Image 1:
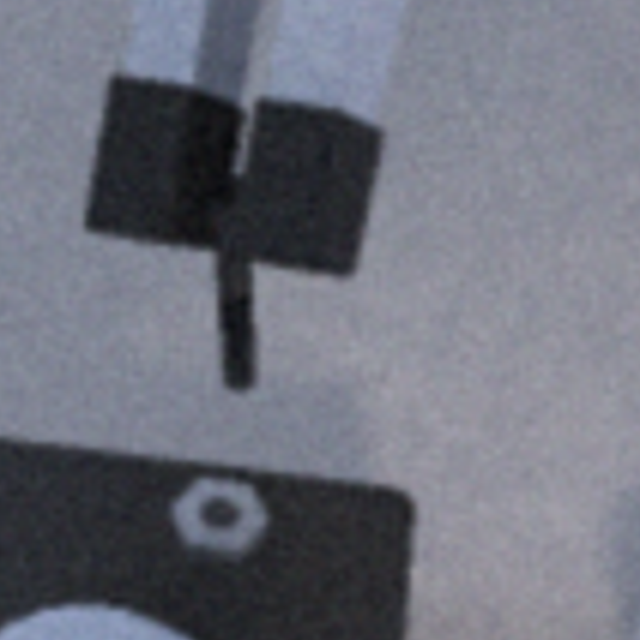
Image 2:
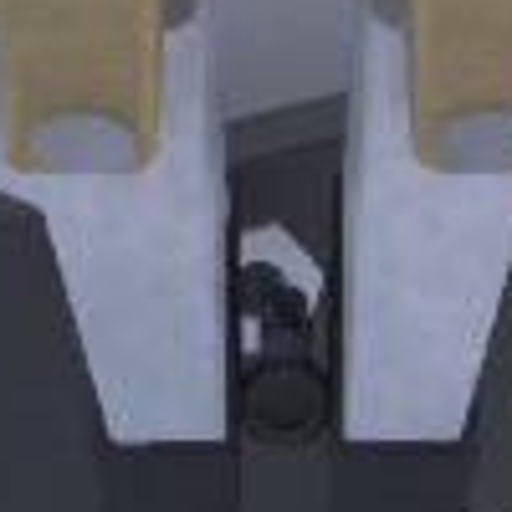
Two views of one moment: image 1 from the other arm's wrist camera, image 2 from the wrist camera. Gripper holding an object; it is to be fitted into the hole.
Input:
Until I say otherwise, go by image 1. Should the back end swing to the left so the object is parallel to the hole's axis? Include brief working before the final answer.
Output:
Leading end at x=240, y=380
20 mm back along its center line: x=232, y=243
If it were straight, that would be at x=252, y=248
The difference has a component of 20.8 px to the left
At about 9.81 px/mm, that's 20.8 / 9.81 = 2.1 mm
Its back end leans asin(2.1 / 20) = 6° that way, so its leading end points to the right
So: No
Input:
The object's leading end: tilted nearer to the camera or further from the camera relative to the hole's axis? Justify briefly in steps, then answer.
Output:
Leading end at x=240, y=380
20 mm back along its center line: x=232, y=243
If it were straight, that would be at x=252, y=248
The difference has a component of 3.9 px further from the camera
At about 6.76 px/mm, that's 3.9 / 6.76 = 0.6 mm
Its back end leans asin(0.6 / 20) = 2° that way, so its leading end points nearer to the camera
So: Nearer
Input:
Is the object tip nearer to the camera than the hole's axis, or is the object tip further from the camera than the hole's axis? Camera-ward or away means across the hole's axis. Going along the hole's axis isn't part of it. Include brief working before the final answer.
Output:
Image 1: leading end at x=240, y=380, hole at x=220, y=513
Image 2: leading end at x=284, y=307, hole at x=259, y=290
Let g be the gap along the axis, d the offset away from image 1's camera, and s the offset to the right in image 1
s ≈ 0.9 mm
In image 1 it looks 15.0 mm out along the axis: 0.62 g + 0.78 d = 15.0
In image 2 it looks 2.0 mm out along the axis: 0.24 g - 0.96 d + 0.12 s = 2.0
Solving: g = 20.3 mm, d = 3.1 mm
So: Further
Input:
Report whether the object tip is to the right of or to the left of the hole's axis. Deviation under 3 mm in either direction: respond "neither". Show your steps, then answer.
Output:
Leading end at x=240, y=380, hole at x=220, y=513
Gap along the axis ≈ 20.2 mm
Pushed straight in, it lands at x=229, y=493
Its miss has a component of 7.5 px to the right
Scale that way ≈ 8.4 px/mm
Offset = 7.5 / 8.4 = 0.9 mm
So: neither
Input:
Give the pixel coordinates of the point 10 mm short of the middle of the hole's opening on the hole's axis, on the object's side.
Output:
x=224, y=459
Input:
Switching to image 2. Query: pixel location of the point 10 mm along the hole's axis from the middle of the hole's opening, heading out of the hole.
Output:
x=271, y=318
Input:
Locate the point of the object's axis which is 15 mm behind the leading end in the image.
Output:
x=285, y=358
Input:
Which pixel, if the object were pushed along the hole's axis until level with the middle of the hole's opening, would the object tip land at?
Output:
x=259, y=252
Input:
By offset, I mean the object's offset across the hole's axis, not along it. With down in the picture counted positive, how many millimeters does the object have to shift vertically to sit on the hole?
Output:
3.3 mm
